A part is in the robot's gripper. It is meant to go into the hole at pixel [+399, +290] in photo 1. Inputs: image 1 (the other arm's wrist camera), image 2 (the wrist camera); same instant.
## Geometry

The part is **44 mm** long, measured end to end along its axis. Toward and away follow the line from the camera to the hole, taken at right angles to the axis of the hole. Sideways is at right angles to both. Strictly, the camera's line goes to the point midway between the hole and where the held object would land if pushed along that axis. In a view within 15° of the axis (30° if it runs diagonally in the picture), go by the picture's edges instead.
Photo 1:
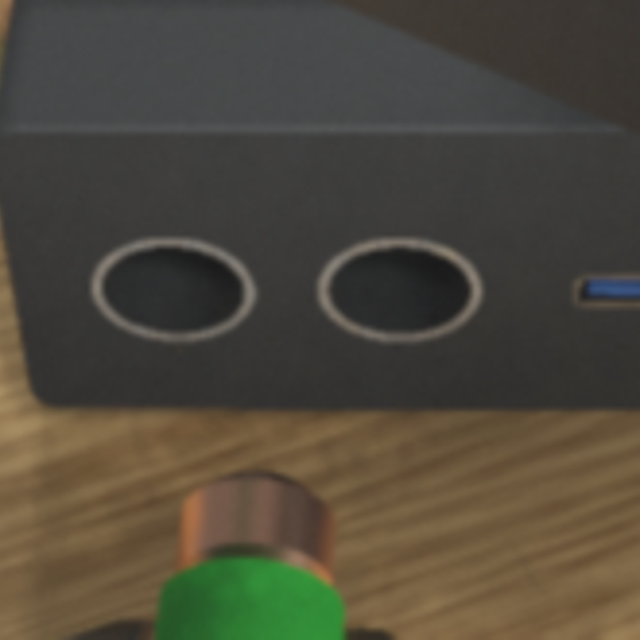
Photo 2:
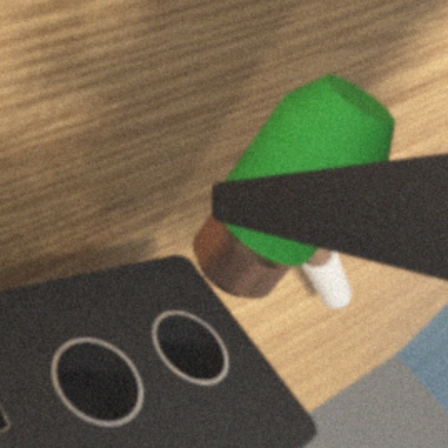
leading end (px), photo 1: [260, 499]
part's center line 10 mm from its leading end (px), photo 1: [254, 575]
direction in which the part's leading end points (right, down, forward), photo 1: [0.05, -0.66, 0.75]
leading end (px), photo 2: [225, 272]
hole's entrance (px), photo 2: [98, 379]
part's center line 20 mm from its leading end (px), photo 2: [280, 201]
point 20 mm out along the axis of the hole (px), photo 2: [141, 322]
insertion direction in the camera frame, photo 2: [-0.46, 0.72, 0.53]
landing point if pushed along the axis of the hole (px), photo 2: [154, 360]
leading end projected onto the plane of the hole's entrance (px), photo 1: [272, 289]
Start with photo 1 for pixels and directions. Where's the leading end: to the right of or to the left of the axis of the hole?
left
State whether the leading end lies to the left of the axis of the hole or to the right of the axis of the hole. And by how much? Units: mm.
left, 17 mm
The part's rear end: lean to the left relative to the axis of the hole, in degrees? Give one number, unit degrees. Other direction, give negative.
2
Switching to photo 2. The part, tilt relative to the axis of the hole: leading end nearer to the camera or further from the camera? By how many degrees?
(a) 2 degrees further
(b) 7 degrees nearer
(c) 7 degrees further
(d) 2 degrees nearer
d
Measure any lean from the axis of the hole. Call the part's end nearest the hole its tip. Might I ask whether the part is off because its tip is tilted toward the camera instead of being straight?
Yes
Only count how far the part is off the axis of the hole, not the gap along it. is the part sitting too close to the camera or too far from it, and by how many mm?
too far from the camera, 15 mm
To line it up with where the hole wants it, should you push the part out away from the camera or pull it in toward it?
Pull in
